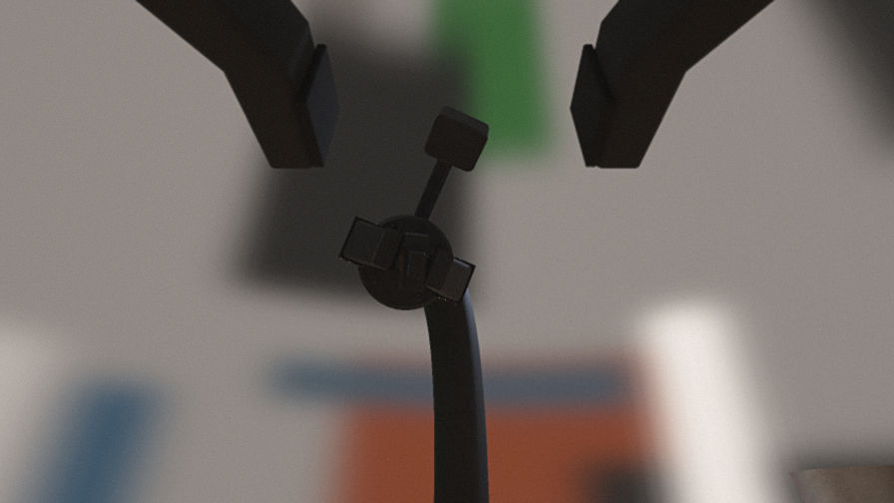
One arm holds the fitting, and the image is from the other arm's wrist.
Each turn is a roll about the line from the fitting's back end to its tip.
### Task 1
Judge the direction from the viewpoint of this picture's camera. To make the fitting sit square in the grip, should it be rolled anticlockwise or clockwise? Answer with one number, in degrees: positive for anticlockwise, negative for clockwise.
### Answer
-16
